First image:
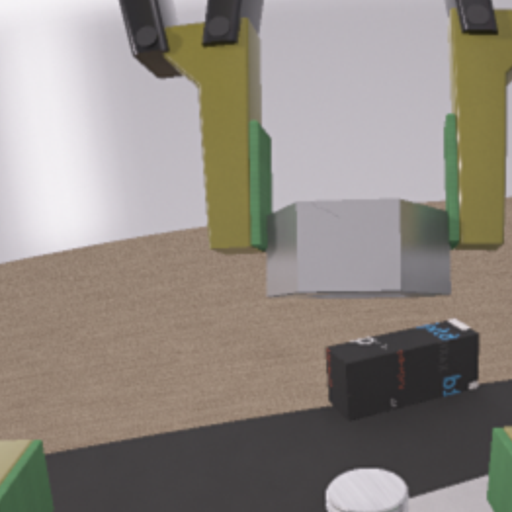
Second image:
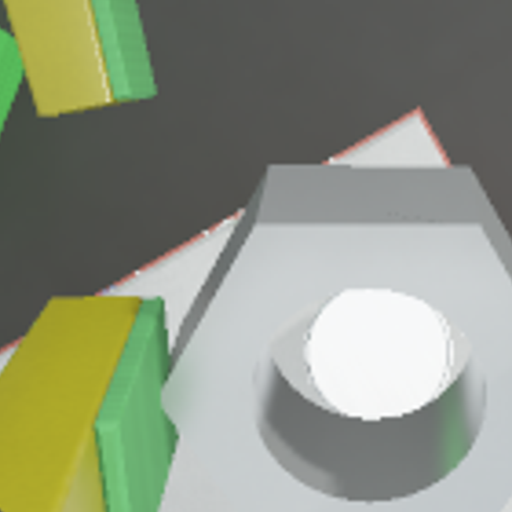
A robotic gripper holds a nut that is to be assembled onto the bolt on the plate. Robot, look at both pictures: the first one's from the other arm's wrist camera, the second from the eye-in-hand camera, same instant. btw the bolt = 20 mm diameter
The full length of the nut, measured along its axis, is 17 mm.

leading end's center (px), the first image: (358, 295)
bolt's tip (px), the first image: (367, 489)
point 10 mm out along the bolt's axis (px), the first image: (366, 453)
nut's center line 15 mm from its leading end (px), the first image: (356, 222)
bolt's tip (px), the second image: (377, 353)
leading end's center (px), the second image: (370, 324)
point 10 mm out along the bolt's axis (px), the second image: (376, 356)
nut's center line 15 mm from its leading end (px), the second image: (369, 389)
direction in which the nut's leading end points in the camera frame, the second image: [-0.03, -0.45, 0.89]
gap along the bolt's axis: 49.8 mm
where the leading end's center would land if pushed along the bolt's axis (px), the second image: (376, 316)
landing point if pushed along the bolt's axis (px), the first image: (366, 500)
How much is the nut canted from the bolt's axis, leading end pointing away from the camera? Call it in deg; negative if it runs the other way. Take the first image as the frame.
-22
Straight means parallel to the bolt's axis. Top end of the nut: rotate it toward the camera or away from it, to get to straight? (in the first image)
Toward
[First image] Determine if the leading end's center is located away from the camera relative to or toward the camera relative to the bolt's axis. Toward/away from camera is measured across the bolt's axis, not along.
toward
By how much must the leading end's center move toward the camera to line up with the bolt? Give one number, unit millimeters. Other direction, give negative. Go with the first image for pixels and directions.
-4.8
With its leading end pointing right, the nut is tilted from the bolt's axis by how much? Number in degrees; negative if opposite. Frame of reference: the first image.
-2
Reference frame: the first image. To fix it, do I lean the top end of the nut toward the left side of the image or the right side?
Left side
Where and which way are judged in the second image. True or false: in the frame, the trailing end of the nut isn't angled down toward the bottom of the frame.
False
